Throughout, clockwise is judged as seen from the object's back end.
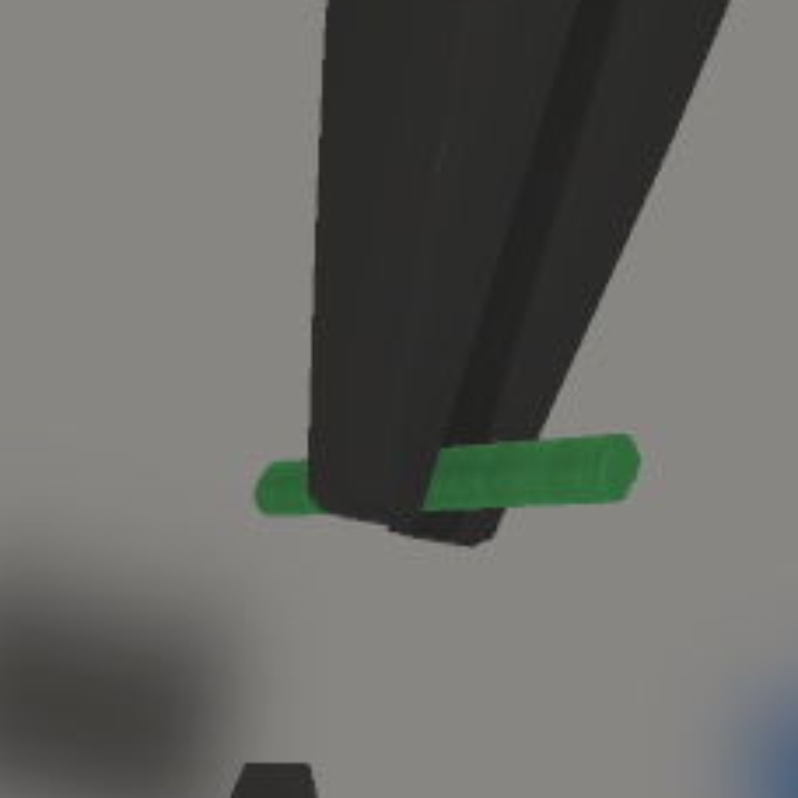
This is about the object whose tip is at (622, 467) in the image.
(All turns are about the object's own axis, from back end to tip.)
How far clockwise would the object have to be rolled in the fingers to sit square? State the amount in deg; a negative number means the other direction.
28
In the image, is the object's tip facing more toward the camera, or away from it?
toward
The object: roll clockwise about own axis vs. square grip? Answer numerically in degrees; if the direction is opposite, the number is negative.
-28
